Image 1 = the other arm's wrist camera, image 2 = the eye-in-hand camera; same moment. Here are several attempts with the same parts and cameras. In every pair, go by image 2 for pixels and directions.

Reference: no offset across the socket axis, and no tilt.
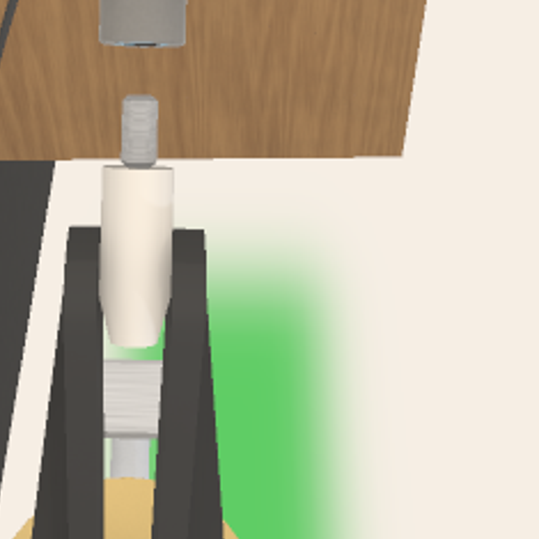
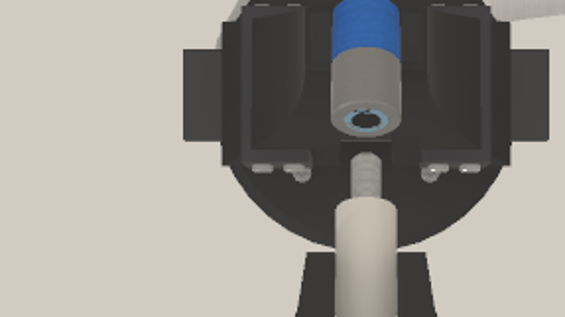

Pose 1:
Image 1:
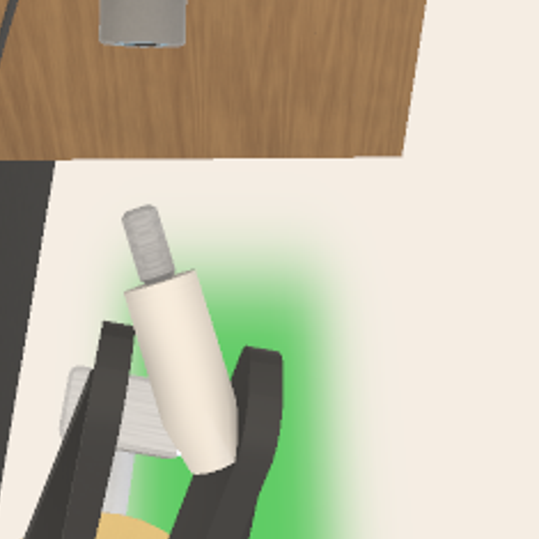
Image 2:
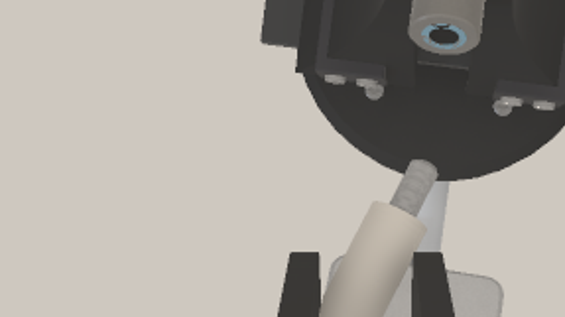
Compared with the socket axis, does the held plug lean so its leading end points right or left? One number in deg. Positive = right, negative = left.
19
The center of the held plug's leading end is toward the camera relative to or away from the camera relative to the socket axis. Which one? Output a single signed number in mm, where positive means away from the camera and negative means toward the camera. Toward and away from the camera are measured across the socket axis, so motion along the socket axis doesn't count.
4
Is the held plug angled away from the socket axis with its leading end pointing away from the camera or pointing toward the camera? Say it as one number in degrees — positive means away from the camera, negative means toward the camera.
-7
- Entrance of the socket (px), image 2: (444, 36)
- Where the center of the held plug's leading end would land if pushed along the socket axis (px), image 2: (442, 47)
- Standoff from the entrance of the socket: 25 mm

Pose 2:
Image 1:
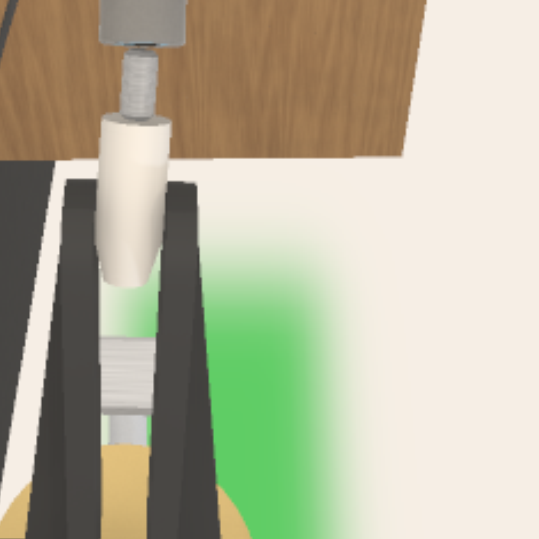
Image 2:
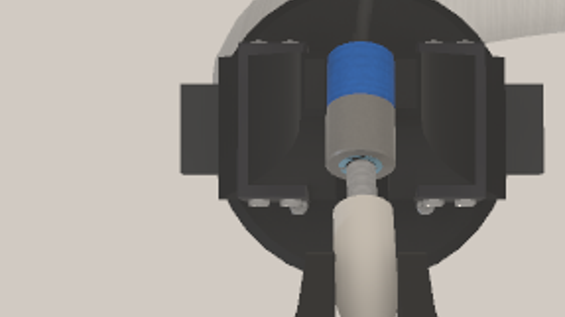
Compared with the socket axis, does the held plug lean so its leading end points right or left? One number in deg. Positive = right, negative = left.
-2
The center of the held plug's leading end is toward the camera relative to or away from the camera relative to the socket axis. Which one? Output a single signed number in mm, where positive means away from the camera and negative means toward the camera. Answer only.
-2
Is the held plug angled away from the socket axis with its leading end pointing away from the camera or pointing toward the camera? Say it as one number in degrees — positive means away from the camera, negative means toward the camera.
10
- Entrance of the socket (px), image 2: (360, 166)
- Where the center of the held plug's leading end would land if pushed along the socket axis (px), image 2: (360, 162)
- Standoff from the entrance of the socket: 1 mm
